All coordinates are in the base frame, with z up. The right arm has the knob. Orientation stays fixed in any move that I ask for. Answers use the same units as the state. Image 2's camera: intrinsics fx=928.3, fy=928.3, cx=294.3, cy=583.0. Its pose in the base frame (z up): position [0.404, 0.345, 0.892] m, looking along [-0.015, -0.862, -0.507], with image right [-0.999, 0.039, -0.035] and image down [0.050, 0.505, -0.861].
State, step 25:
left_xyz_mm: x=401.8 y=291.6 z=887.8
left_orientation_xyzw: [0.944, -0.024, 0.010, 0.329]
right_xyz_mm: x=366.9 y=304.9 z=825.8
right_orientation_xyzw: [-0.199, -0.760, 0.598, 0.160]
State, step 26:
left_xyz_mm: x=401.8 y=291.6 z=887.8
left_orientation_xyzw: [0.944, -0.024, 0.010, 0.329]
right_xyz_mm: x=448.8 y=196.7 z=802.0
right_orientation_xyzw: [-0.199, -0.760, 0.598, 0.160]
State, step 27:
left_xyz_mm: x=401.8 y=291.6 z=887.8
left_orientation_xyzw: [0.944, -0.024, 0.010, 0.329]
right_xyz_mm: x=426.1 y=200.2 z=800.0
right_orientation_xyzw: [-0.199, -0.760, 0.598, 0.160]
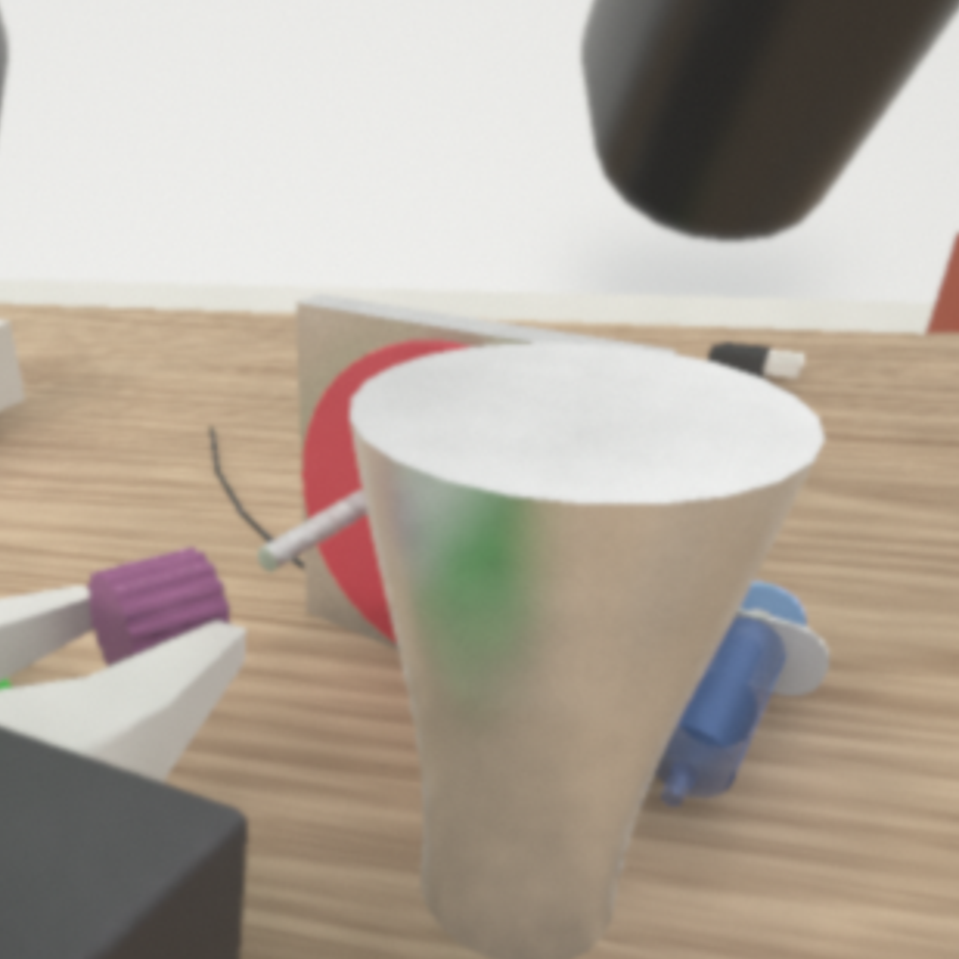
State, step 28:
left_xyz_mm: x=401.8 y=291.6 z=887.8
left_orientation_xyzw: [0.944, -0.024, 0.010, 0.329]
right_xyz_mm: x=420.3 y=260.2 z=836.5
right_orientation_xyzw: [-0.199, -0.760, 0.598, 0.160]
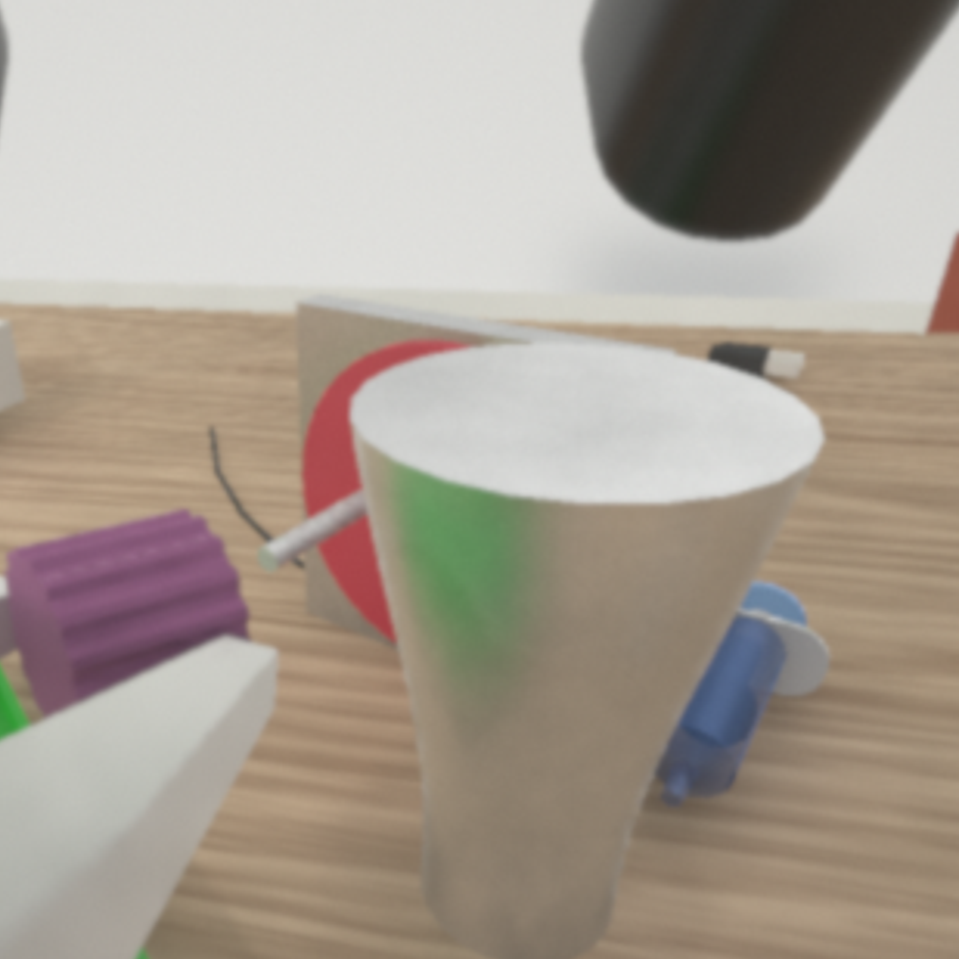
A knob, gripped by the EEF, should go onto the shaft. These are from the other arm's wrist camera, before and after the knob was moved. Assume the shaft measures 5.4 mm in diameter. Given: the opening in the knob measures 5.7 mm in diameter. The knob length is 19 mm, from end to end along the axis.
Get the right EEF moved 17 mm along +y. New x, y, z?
x=420.3 y=277.2 z=836.5
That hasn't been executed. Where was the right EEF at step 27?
x=426.1 y=200.2 z=800.0
